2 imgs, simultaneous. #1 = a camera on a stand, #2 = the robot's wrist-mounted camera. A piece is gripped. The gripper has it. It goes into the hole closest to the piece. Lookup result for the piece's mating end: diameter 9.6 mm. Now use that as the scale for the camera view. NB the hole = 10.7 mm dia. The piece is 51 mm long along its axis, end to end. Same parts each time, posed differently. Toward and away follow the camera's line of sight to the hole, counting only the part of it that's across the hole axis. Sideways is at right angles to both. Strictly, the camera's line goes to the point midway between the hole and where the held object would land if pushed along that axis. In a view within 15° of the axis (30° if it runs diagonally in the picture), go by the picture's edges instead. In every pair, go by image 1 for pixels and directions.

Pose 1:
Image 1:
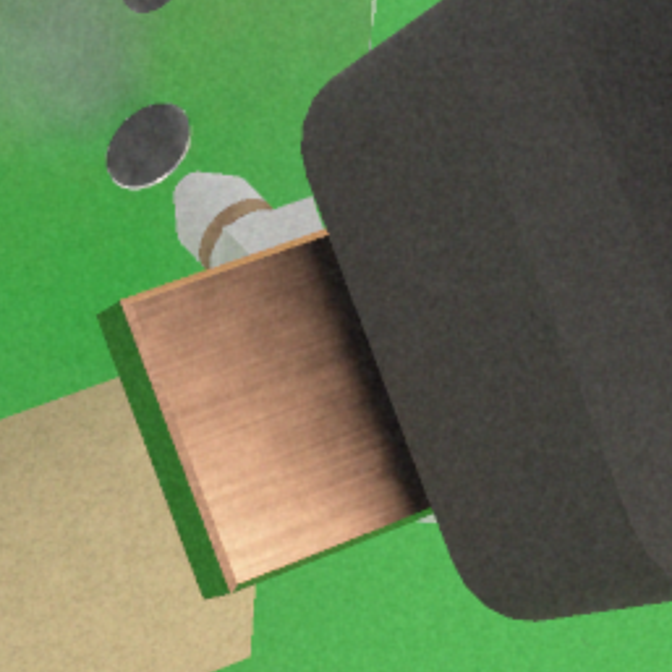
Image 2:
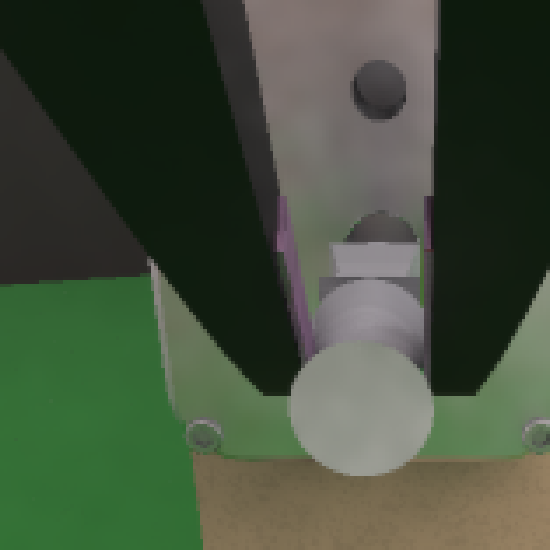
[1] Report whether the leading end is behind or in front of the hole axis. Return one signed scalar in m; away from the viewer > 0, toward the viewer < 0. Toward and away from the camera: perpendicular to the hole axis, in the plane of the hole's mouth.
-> -0.0001

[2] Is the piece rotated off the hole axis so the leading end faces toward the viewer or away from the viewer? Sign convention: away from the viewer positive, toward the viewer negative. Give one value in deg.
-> 0.0

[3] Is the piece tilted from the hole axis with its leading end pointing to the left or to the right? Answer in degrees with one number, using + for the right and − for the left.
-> 0.0

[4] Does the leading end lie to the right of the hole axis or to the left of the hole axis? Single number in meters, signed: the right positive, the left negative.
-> 0.0001

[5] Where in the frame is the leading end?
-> (191, 189)

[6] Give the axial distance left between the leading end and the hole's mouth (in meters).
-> 0.0094 m

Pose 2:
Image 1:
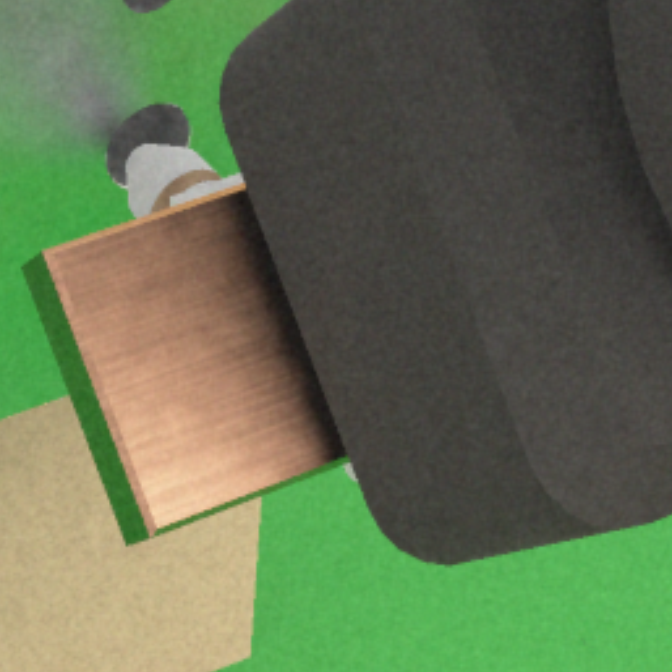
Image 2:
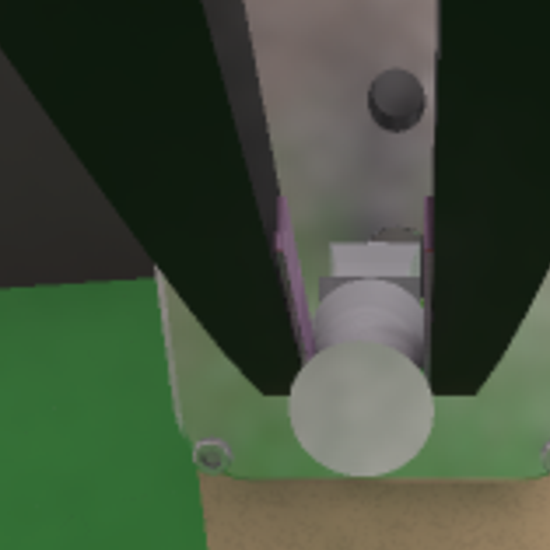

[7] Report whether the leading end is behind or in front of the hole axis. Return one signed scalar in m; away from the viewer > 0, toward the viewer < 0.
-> -0.0020

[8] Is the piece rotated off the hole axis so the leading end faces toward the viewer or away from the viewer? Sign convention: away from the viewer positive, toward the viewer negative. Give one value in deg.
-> 0.0

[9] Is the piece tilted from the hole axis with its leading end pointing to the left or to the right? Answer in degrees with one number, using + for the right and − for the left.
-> 0.0

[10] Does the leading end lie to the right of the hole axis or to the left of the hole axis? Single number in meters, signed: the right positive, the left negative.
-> -0.0016

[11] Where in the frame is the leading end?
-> (143, 161)

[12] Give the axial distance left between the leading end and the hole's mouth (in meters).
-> 0.0029 m

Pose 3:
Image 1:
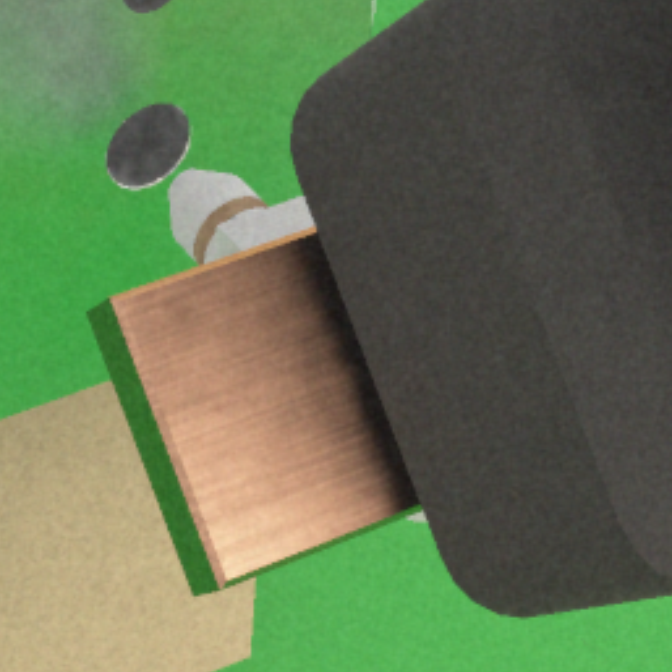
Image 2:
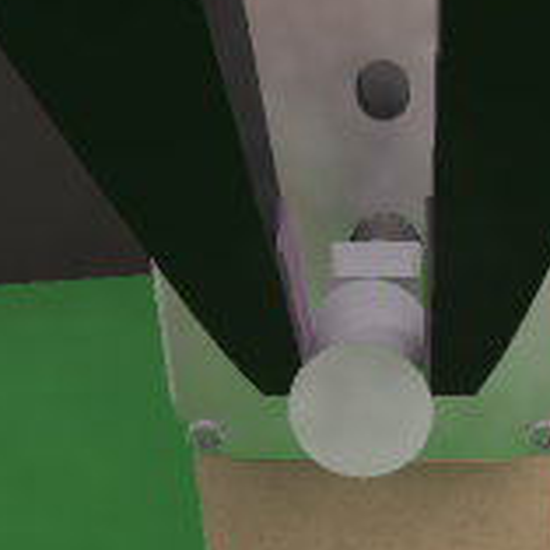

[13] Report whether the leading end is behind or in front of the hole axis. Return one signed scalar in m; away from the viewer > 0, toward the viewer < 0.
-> -0.0004

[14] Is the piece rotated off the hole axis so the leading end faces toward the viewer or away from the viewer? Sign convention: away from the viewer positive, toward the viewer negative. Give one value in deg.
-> -0.1

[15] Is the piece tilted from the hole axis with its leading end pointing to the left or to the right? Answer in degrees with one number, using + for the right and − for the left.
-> 0.4

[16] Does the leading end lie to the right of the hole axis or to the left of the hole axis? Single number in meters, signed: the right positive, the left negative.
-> -0.0001

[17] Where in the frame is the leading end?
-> (186, 186)

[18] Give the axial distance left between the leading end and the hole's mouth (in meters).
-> 0.0089 m

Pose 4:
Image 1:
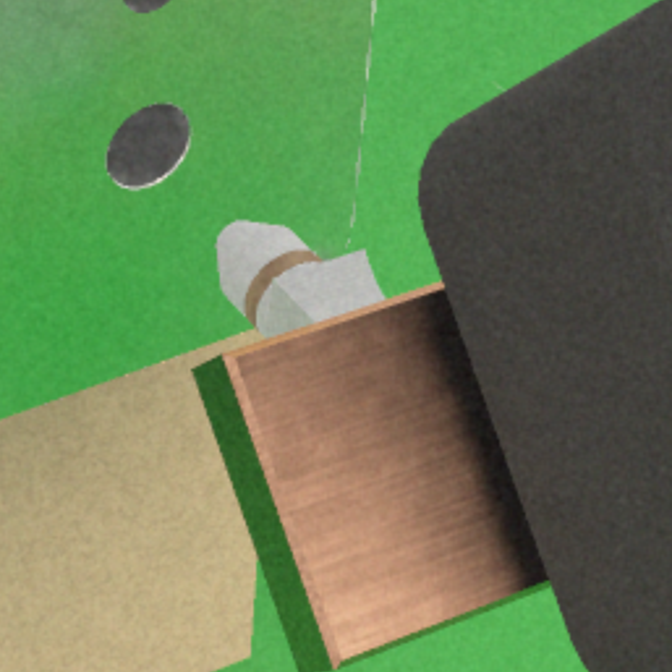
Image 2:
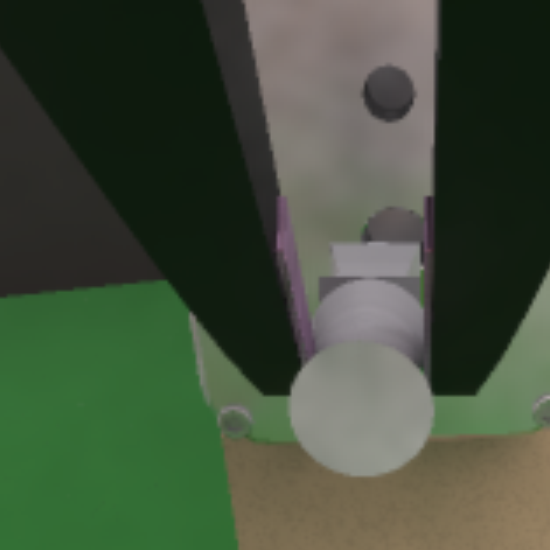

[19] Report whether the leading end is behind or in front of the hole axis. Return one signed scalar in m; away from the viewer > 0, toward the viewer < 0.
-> -0.0024

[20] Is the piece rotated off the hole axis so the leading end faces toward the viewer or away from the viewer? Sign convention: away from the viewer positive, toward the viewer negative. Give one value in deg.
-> 0.0

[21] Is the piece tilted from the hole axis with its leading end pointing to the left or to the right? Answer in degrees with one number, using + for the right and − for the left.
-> -0.2

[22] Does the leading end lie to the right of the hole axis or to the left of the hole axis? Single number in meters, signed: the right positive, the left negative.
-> -0.0003

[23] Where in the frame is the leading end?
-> (234, 238)

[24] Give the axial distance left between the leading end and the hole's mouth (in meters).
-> 0.0211 m

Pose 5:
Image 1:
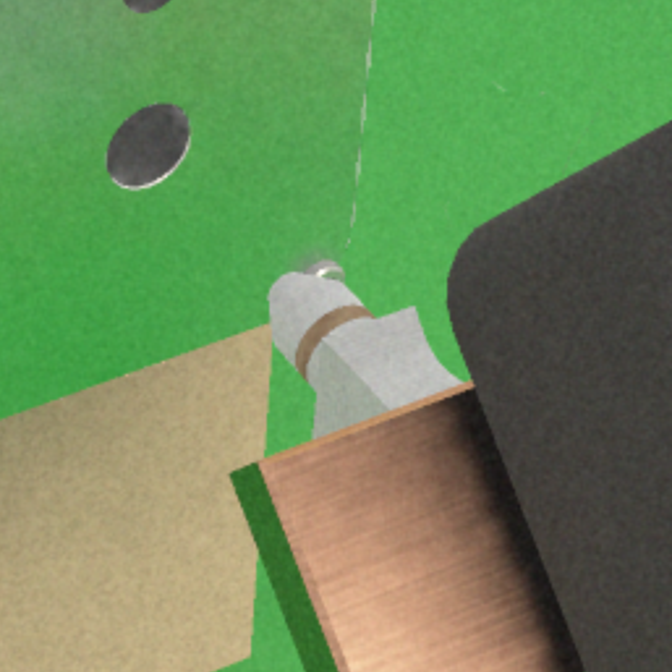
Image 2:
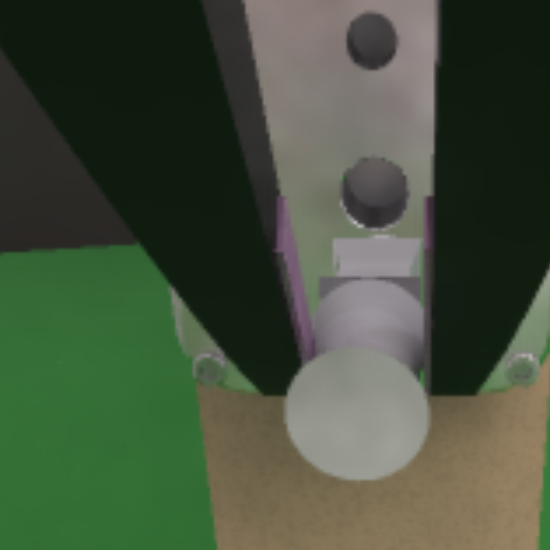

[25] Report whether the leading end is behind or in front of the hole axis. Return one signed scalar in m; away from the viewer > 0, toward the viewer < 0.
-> 0.0040

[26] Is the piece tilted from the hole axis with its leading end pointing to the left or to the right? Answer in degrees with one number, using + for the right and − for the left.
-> 1.3

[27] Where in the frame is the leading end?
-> (286, 289)

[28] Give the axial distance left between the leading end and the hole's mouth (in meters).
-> 0.0259 m
